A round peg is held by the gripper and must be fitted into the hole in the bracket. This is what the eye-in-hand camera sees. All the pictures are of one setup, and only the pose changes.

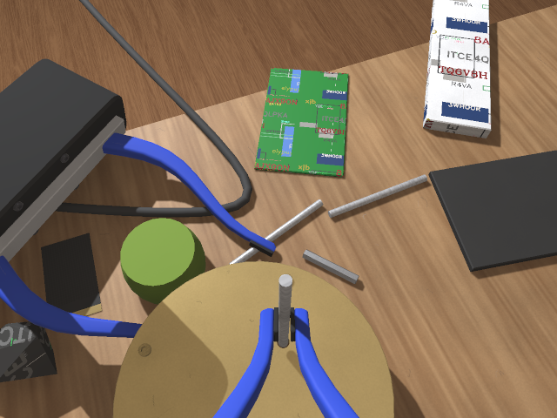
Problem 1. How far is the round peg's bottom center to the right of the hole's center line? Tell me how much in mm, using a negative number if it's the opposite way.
0.0
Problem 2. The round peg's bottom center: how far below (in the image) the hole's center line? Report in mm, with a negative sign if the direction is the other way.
+1.3

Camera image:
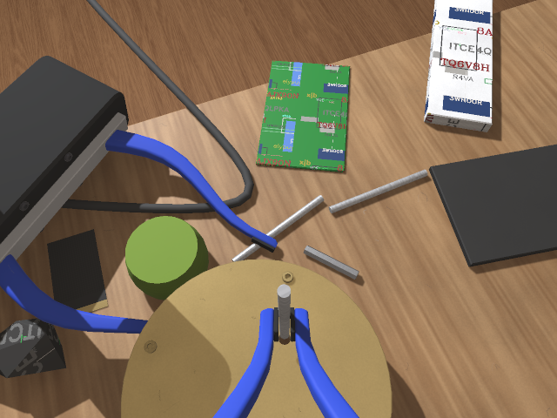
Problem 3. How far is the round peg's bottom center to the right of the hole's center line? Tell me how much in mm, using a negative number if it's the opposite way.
0.0
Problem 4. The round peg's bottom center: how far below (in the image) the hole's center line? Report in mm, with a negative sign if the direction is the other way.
0.0

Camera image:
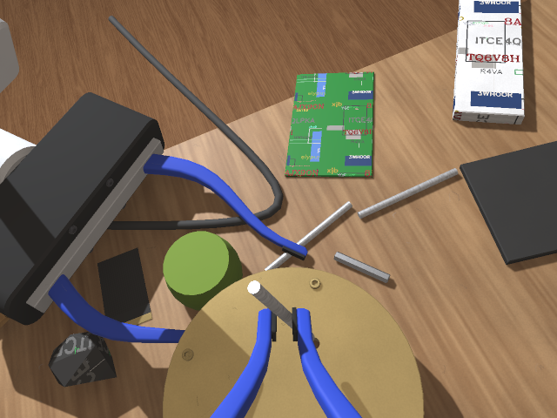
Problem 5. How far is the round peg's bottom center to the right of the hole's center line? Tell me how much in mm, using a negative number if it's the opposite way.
0.0
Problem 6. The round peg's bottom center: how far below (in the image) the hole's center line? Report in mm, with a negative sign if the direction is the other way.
+1.1
